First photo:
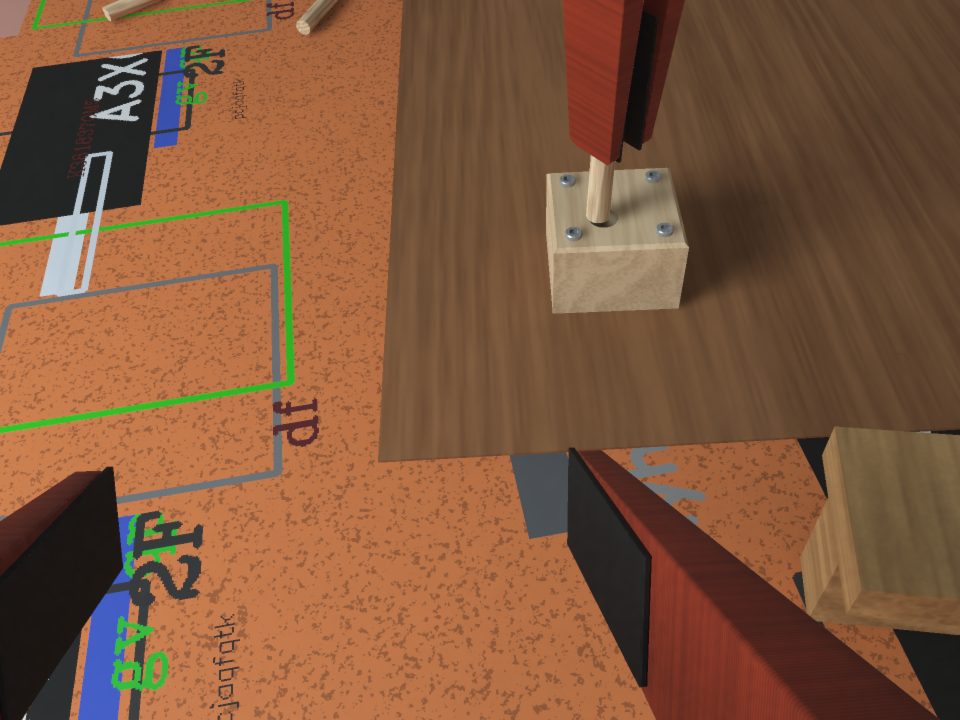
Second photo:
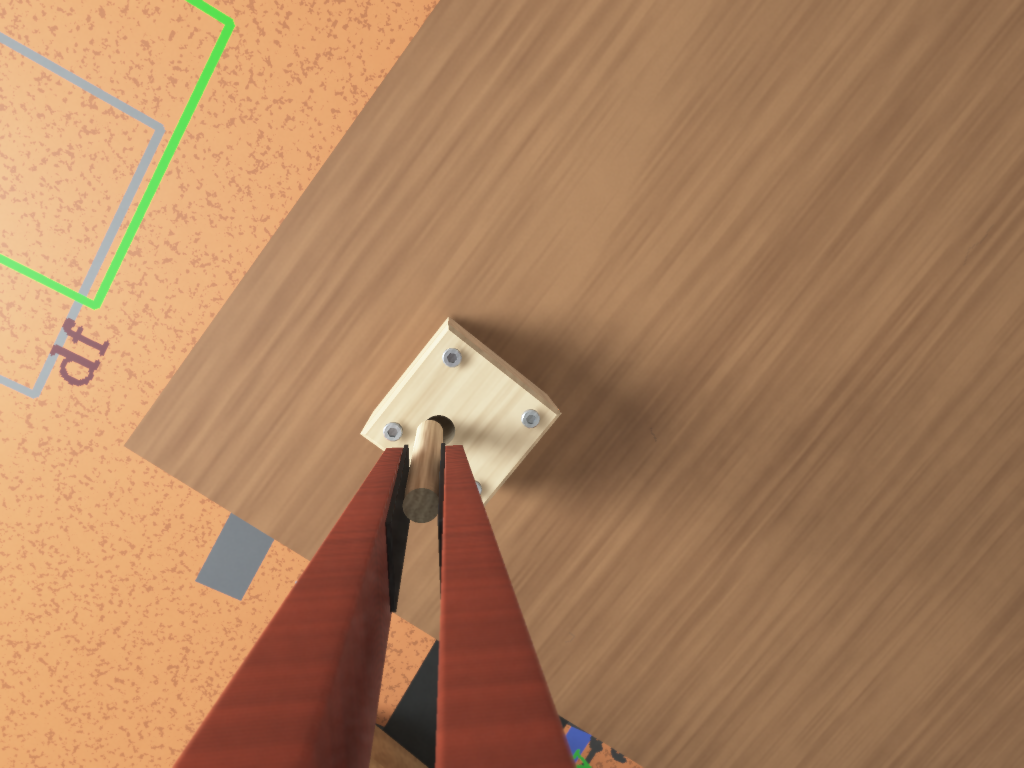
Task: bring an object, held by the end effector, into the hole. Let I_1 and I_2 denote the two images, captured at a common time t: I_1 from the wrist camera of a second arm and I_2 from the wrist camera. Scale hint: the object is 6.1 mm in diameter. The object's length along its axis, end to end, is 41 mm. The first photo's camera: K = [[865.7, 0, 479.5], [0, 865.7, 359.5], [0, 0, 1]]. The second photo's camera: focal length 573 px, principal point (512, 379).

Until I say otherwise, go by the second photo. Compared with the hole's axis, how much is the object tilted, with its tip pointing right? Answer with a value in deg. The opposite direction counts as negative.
-1
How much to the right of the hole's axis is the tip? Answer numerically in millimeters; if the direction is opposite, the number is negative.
-2.0
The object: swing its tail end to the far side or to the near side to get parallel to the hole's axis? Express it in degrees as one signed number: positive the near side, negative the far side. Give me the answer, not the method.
1
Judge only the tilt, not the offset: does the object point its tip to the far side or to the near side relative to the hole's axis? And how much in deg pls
near side, 1°
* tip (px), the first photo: (597, 215)
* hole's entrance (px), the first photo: (603, 218)
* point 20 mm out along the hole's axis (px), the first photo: (607, 155)
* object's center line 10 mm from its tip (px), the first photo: (600, 185)
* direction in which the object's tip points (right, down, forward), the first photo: [0.03, 0.64, 0.77]
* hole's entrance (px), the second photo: (438, 431)
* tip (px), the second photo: (429, 432)
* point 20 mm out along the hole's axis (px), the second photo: (436, 457)
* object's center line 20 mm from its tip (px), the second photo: (426, 462)
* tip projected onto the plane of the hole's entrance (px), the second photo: (430, 430)
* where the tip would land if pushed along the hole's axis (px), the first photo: (597, 221)
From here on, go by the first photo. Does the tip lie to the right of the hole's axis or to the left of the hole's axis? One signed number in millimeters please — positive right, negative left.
-1.5
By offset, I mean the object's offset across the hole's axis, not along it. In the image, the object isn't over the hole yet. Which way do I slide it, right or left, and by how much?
Right, 1.5 mm
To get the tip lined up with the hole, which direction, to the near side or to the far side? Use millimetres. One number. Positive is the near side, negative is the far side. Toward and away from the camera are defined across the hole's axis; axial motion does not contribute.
-1.3
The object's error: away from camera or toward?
Toward the camera.
